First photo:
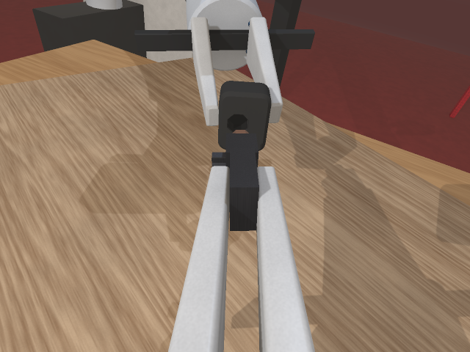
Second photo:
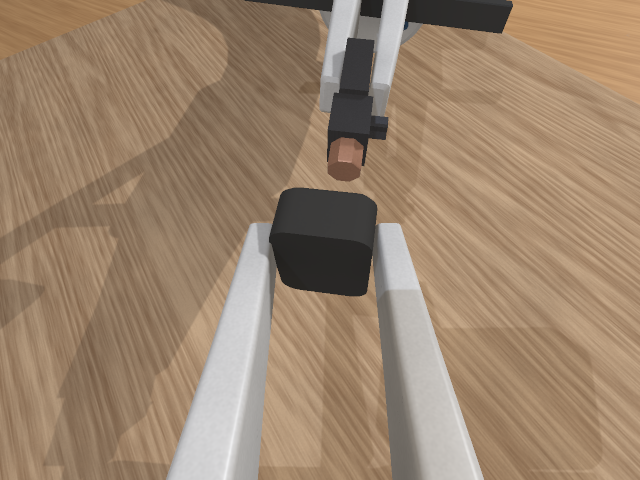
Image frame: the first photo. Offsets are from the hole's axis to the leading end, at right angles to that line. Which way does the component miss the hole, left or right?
right
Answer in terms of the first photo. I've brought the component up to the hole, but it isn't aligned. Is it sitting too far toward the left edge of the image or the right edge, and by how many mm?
The right edge, 1 mm
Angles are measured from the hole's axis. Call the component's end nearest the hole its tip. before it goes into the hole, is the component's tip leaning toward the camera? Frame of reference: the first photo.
no
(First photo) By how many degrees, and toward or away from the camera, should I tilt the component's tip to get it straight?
3 degrees, toward the camera.
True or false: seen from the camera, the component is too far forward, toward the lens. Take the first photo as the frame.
True
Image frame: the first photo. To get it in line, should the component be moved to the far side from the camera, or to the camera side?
To the far side from the camera, 2 mm.
